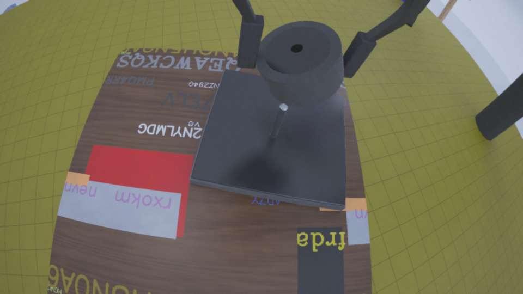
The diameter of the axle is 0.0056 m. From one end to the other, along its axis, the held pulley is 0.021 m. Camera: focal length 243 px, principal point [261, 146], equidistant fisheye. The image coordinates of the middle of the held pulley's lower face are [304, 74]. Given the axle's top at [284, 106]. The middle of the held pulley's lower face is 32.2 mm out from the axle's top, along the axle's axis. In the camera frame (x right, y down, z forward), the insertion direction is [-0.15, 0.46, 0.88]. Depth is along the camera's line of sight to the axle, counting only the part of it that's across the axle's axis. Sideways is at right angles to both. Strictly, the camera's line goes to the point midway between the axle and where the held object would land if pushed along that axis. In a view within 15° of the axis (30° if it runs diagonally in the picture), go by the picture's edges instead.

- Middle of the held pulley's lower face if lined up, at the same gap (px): [296, 72]
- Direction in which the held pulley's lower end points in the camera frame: [0.32, 0.38, 0.87]
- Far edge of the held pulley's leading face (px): [311, 46]
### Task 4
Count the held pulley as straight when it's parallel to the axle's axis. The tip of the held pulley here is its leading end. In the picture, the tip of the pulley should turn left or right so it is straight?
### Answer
left
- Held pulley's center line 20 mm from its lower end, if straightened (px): [315, 47]
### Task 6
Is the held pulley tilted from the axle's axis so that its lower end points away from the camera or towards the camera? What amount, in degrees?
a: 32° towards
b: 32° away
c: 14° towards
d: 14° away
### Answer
d
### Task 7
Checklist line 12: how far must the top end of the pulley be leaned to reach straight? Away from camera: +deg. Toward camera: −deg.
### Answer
14°
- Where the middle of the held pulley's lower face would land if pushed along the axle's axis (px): [291, 107]
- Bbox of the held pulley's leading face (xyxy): [267, 46, 344, 107]
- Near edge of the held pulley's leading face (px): [296, 107]
